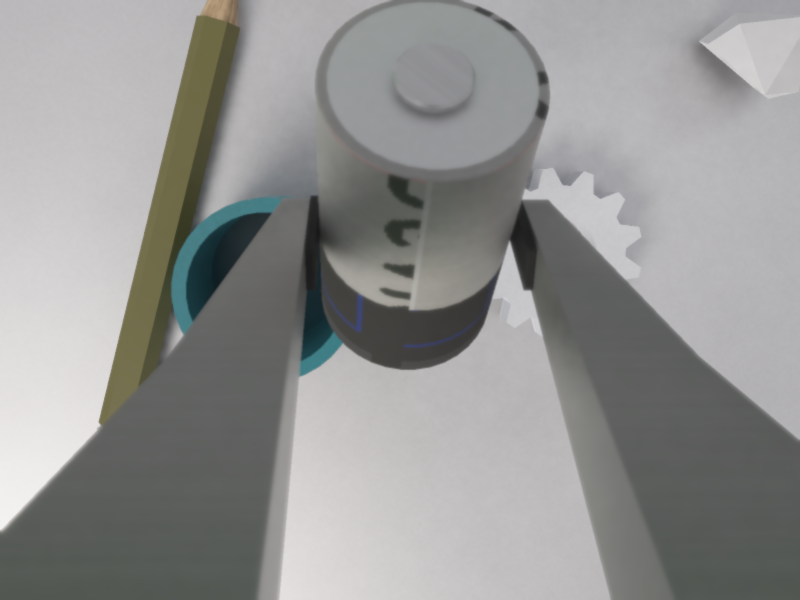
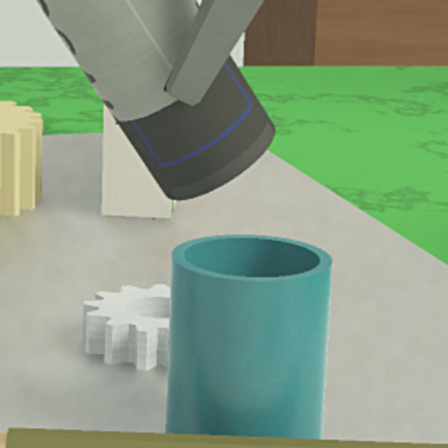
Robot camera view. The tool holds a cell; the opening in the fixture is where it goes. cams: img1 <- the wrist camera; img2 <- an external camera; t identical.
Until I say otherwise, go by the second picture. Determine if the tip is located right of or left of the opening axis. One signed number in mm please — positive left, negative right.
7.0
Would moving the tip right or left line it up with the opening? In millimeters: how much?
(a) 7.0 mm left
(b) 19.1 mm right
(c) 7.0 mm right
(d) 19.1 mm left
c
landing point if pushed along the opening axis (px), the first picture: [400, 285]
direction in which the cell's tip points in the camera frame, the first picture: [-0.06, 0.46, 0.89]
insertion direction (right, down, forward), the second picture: [-0.05, 0.94, 0.34]
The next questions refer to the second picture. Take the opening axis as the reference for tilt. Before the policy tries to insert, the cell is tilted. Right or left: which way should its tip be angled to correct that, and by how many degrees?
Left, 33 degrees
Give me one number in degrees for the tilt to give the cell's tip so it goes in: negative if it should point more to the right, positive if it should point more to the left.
+33°
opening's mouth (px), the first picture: [265, 291]
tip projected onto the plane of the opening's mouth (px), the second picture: [217, 225]
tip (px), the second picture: [220, 161]
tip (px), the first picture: [405, 293]
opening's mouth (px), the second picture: [252, 257]
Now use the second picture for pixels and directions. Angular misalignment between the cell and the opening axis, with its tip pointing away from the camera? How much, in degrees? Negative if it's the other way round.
10
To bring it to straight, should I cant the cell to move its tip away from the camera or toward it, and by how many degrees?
Tip toward the camera, 10°
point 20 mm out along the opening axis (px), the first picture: [256, 306]
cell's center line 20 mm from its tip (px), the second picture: [168, 80]
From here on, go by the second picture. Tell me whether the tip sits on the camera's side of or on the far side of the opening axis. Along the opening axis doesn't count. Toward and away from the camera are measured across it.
far side
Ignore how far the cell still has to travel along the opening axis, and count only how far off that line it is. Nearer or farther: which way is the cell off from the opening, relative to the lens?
Farther
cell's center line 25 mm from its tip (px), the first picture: [417, 205]
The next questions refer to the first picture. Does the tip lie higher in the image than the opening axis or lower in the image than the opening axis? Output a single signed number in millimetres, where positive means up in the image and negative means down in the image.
0.9
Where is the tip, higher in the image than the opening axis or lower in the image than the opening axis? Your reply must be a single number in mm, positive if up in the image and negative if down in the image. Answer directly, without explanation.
0.9
